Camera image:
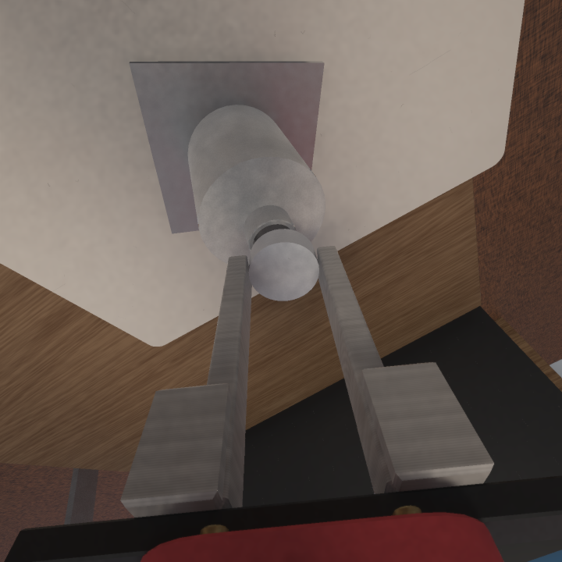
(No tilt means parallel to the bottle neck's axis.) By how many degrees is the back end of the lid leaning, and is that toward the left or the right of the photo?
9°, toward the left.

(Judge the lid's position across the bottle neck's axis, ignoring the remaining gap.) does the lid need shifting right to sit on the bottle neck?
no

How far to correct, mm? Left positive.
0.8 mm

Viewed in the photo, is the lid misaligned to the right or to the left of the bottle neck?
Right

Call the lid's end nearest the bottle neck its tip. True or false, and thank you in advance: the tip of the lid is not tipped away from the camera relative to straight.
False

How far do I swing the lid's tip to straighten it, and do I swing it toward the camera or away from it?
14°, toward the camera

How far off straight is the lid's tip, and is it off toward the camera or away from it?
14°, away from the camera
